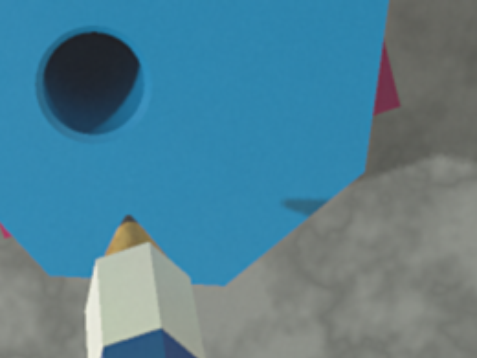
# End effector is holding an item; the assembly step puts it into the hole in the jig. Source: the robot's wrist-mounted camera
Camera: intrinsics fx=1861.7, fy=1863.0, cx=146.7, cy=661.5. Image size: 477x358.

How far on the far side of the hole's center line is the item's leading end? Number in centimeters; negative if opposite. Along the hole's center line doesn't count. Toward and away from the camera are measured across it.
0.9

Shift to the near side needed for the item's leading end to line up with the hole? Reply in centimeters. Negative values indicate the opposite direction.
0.9
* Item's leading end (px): (128, 219)
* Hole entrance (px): (93, 85)
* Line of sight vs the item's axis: 18.7°
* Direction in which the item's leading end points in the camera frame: [-0.05, -0.53, 0.85]
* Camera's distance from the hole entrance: 20.5 cm
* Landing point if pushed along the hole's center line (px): (122, 171)
